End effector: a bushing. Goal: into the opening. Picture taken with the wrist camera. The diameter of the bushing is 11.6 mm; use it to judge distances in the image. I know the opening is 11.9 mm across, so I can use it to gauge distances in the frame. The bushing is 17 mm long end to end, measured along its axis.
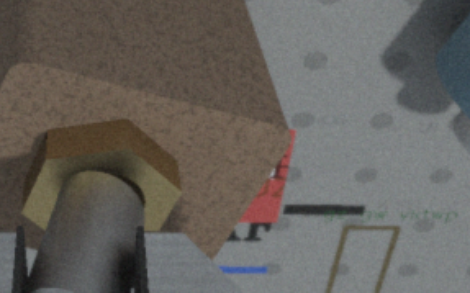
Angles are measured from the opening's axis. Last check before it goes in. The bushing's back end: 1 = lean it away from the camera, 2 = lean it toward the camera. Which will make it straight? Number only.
1

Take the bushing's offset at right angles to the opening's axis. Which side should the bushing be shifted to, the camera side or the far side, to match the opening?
The far side, 1.5 mm.

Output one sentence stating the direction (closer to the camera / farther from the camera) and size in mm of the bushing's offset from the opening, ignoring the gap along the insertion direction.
The bushing is 1.5 mm closer to the camera.

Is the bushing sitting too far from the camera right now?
No

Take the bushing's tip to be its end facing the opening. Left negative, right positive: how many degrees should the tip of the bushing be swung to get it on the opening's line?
-14.5°
